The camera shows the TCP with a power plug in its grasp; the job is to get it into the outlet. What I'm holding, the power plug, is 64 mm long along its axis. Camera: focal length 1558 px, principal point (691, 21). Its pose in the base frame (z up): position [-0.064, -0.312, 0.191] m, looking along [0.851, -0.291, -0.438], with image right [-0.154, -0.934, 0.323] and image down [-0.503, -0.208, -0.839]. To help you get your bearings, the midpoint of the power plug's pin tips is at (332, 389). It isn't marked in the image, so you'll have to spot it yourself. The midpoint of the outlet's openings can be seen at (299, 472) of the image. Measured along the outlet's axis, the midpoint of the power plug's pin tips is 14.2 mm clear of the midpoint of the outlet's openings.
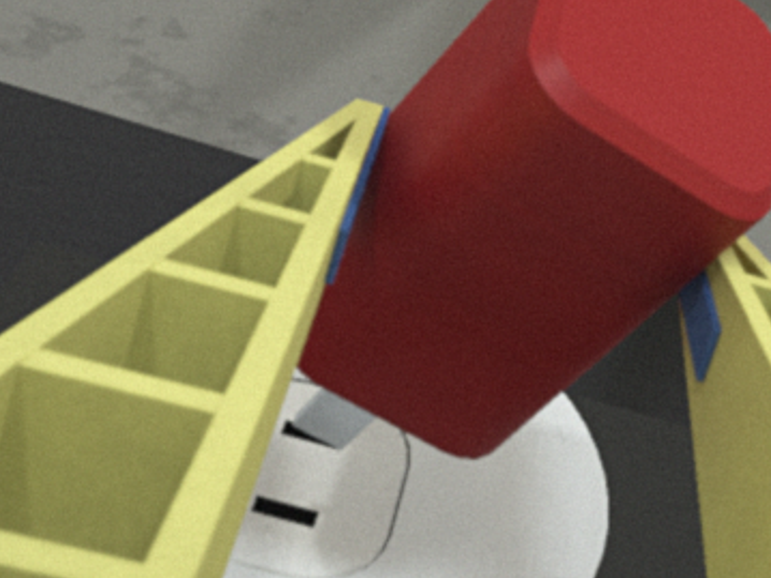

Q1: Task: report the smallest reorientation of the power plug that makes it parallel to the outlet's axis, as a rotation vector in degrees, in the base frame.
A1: [-18, 12, 0]
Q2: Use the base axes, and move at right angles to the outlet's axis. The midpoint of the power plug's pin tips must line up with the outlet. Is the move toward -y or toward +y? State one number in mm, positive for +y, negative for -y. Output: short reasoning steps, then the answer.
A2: Move to the right ≈ -0.9 mm, along [-0.16, -0.99, 0.00]
Move further from the camera ≈ 0.7 mm, along [0.99, -0.16, 0.00]
y: -0.9 × -0.99 + 0.7 × -0.16 = 0.8 mm
Answer: 0.8
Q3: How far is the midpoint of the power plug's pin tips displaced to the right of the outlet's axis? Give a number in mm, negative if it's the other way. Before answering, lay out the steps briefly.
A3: Bottom at (332, 389), outlet at (299, 472)
Gap along the axis ≈ 14.2 mm
Pushed straight in, it lands at (305, 478)
Its miss has a component of 7.4 px to the right
Scale that way ≈ 8.62 px/mm
Offset = 7.4 / 8.62 = 0.9 mm
Answer: 0.9
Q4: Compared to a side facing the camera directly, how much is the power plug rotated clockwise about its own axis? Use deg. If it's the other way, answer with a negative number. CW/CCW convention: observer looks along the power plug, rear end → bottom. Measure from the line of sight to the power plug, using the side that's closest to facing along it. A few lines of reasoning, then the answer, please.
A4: Across its bottom, its midline runs from (308, 376) to (355, 402)
Square to the camera, that would run from (312, 369) to (351, 409)
So it's rolled about 21° anticlockwise
Answer: -21
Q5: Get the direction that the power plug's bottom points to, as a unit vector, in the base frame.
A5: [0.21, 0.30, -0.93]
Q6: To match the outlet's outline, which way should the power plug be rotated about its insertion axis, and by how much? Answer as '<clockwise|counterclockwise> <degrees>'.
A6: clockwise 2
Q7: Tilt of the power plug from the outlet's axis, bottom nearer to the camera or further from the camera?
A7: Further
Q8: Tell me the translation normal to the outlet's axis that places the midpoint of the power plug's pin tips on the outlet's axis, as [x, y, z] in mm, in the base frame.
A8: [0.9, 0.7, 0.0]
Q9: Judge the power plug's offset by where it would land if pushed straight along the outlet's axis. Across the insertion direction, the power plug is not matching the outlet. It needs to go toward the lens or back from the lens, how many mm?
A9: Back from the lens, 0.7 mm.
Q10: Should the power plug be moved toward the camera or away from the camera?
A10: away from the camera
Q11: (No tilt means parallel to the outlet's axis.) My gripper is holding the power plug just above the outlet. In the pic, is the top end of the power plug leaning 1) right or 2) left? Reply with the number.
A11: 1
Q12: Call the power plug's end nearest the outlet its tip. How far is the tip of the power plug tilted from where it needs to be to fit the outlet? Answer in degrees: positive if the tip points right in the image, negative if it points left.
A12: -19°
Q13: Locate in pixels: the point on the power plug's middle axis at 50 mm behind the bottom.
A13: (587, 134)
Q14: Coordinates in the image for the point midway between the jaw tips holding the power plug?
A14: (530, 171)
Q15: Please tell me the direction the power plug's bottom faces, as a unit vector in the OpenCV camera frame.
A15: [-0.61, 0.61, 0.50]
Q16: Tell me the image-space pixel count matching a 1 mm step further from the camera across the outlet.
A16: 6.4
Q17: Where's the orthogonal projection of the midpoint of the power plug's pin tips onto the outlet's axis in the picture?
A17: (325, 383)
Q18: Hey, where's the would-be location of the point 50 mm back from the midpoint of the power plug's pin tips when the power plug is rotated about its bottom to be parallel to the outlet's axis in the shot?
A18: (443, 18)
